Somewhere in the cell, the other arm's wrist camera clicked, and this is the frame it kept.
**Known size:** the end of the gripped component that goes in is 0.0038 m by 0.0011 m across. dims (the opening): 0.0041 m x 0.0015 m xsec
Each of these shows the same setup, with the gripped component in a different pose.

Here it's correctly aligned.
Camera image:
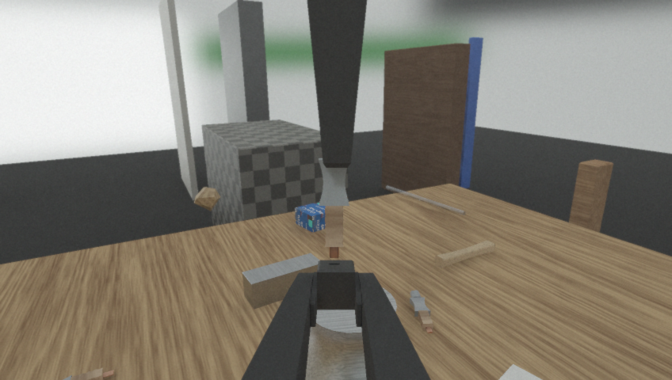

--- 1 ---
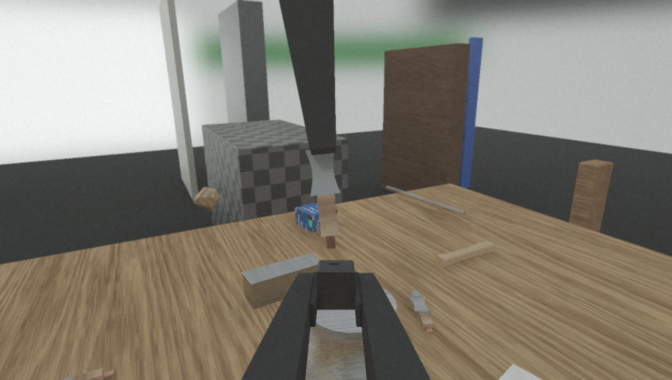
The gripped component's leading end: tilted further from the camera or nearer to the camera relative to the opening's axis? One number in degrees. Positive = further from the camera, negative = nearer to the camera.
-7

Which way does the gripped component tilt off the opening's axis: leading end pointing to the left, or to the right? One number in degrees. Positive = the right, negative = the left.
6

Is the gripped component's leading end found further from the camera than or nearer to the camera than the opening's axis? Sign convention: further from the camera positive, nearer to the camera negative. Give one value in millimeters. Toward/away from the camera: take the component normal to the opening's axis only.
0.1

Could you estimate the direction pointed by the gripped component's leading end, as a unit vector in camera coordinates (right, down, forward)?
[0.11, 0.99, 0.06]

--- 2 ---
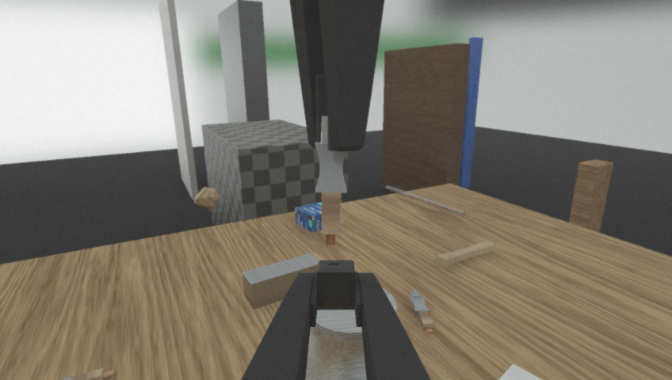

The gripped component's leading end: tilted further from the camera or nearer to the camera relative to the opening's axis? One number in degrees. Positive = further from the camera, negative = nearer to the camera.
5

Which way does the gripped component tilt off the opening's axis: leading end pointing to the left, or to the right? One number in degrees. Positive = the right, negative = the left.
-1

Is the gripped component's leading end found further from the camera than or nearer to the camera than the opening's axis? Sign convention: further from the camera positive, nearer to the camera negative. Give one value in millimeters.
-2.9

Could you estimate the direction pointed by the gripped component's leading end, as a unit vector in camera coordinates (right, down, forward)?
[-0.01, 0.96, 0.27]

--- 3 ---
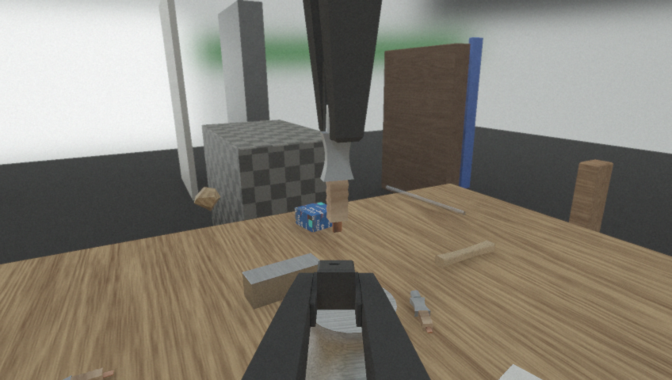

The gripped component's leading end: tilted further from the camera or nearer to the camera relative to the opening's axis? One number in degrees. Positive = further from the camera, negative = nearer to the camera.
7

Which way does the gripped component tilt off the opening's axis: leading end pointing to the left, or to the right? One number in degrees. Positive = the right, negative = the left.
0

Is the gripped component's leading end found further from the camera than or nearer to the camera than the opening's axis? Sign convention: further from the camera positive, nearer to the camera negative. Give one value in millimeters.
0.2

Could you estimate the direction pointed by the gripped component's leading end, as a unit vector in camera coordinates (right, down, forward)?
[0.00, 0.95, 0.30]

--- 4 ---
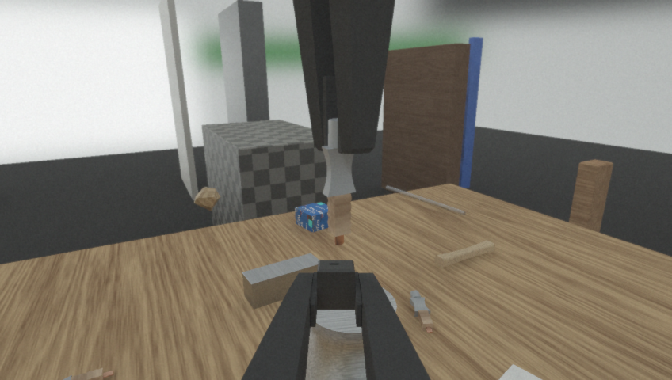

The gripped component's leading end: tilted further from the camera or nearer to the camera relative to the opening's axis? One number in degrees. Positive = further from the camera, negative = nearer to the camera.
10

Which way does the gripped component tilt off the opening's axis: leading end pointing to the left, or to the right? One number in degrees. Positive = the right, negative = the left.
0

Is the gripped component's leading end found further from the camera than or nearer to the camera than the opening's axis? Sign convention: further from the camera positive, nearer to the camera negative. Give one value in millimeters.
-0.9

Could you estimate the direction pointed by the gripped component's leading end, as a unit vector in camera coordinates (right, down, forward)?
[0.00, 0.94, 0.34]

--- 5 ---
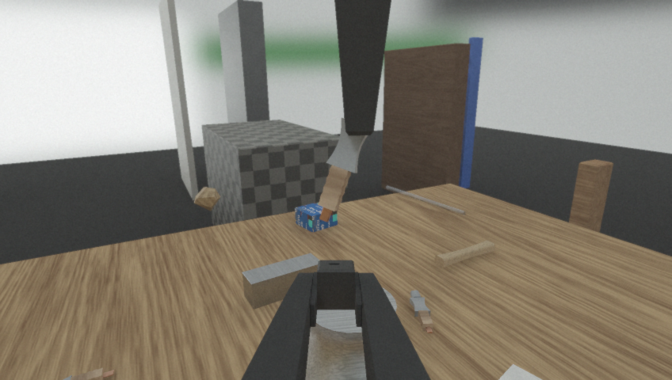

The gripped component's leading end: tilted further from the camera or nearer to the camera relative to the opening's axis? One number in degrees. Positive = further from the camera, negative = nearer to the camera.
-2

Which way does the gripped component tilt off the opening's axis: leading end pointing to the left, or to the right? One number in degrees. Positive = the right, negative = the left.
-19

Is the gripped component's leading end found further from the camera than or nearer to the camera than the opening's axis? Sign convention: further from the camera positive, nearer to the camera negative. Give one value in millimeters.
-0.9

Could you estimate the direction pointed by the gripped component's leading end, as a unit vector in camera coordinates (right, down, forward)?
[-0.32, 0.94, 0.13]

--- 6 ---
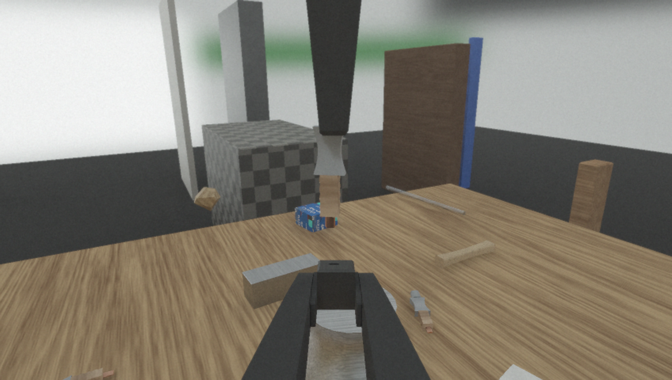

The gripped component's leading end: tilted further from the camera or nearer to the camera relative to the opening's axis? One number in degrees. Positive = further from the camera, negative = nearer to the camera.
5

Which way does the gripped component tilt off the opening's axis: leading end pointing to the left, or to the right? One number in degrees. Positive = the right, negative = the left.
0

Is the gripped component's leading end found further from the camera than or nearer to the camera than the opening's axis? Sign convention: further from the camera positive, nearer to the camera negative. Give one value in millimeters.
-0.1

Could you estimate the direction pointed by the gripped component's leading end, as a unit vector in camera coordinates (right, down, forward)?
[0.00, 0.96, 0.27]
